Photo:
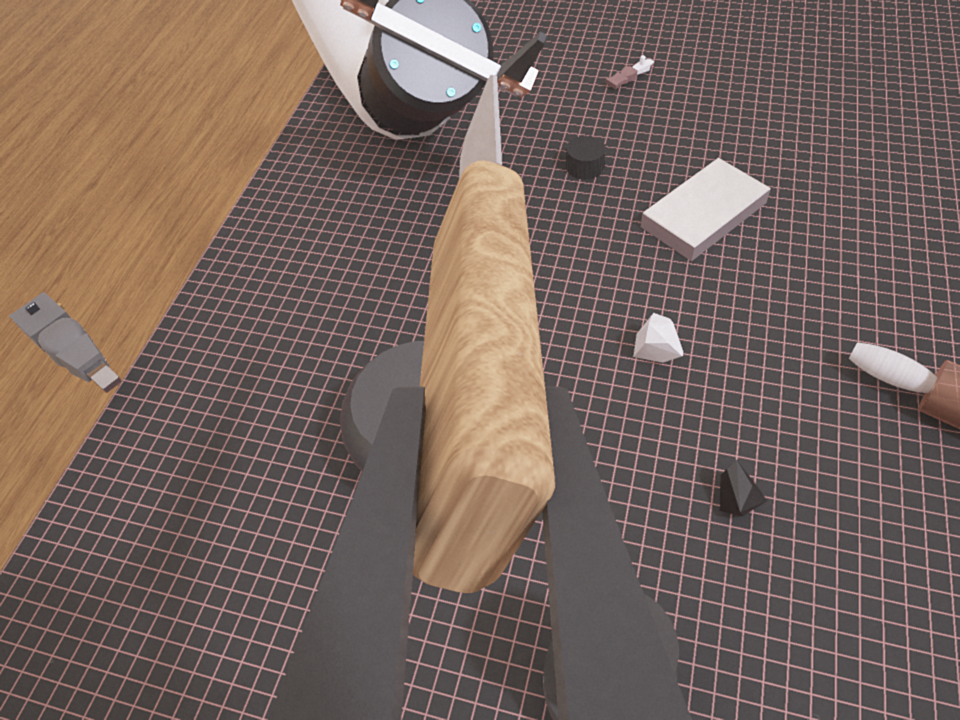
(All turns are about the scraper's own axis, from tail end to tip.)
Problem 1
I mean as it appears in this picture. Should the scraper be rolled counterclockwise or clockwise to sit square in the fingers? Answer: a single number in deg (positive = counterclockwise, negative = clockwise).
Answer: 21.4

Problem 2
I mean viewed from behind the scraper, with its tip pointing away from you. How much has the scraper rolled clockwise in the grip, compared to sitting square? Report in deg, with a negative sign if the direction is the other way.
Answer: 21.4

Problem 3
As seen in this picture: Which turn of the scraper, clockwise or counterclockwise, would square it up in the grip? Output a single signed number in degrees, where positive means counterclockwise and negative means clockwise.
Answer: 21.4

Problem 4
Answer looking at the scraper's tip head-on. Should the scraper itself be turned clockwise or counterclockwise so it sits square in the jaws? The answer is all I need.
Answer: clockwise
